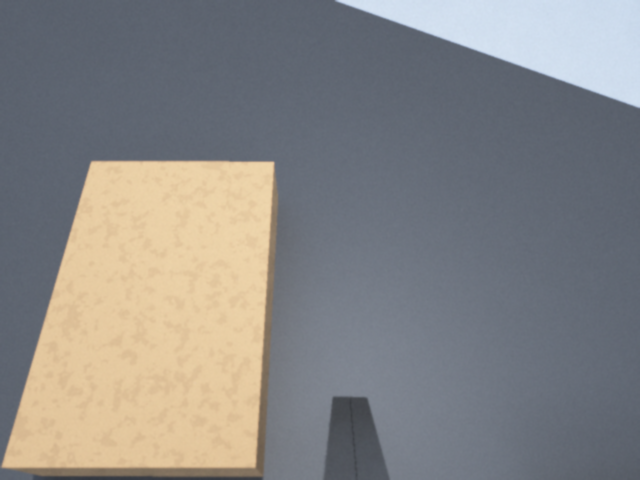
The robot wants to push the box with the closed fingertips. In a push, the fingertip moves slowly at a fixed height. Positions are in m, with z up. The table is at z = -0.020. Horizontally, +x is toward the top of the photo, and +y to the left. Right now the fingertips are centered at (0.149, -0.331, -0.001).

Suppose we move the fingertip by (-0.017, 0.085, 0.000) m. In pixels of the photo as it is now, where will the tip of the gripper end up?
(93, 457)

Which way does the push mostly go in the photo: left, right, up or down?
left

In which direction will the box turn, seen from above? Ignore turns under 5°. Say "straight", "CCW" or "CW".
CW

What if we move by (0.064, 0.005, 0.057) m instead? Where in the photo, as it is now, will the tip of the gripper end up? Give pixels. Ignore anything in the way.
(336, 157)
